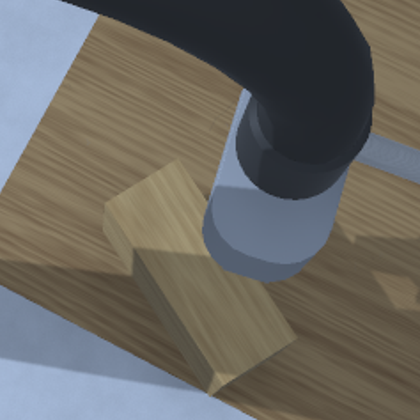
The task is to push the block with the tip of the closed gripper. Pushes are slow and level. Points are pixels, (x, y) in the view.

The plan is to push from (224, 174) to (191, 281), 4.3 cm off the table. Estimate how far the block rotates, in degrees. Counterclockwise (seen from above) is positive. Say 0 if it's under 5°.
25
